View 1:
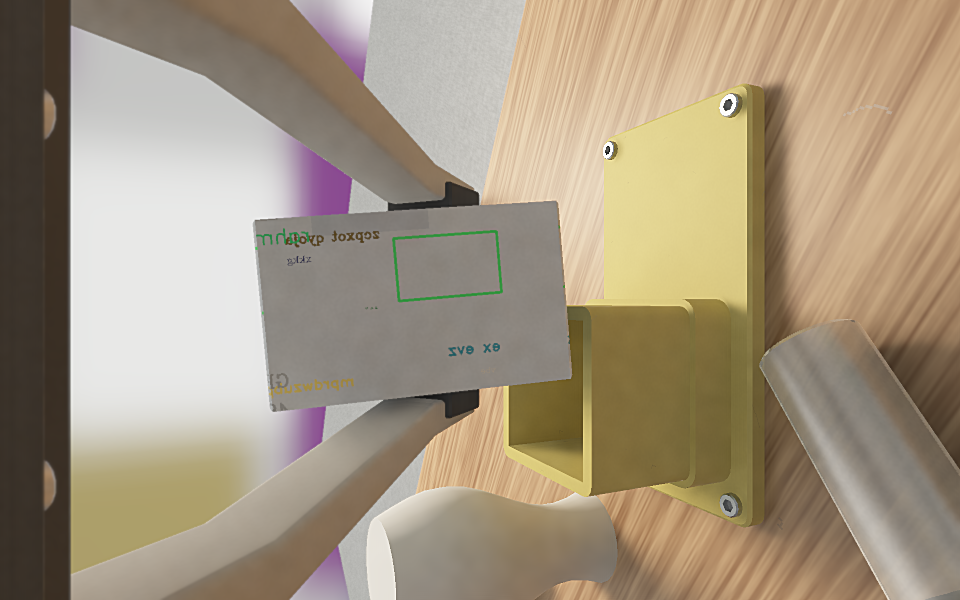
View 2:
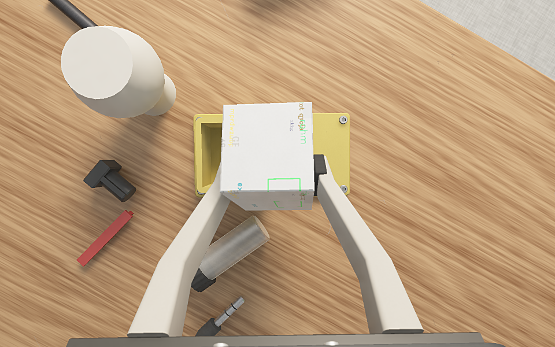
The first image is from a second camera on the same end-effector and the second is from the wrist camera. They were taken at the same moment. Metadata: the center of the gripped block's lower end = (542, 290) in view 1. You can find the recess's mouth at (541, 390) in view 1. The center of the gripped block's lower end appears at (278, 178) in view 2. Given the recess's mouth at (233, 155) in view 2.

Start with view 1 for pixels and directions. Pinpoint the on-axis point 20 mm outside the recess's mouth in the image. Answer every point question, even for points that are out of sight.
(476, 395)

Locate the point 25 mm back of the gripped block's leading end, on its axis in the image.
(444, 298)

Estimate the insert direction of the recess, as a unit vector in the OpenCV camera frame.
[0.91, 0.00, 0.42]

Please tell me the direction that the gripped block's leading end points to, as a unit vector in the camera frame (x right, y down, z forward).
[0.98, -0.09, 0.15]

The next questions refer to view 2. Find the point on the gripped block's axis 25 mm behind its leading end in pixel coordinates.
(274, 168)

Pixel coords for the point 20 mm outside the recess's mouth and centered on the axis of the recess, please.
(229, 154)

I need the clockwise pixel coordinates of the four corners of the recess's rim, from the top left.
(201, 123), (265, 122), (266, 186), (202, 187)

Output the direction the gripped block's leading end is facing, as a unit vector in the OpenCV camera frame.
[0.08, 0.23, 0.97]

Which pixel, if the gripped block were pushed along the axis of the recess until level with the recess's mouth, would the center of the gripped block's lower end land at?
(278, 177)

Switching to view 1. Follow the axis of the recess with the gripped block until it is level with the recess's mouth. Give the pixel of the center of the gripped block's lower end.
(570, 290)

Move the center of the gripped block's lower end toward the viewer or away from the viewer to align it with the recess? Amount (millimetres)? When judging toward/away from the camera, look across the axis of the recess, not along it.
16.6 mm away

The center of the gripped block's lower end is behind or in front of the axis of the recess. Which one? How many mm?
16.6 mm in front

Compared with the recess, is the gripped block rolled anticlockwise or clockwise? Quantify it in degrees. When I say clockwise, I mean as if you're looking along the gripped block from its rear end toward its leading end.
0.0°

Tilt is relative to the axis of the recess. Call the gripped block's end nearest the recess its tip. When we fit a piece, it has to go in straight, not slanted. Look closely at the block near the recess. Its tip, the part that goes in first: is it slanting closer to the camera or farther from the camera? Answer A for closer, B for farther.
A

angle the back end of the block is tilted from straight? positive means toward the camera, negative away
-16.2°

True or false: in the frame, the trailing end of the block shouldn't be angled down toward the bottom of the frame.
True
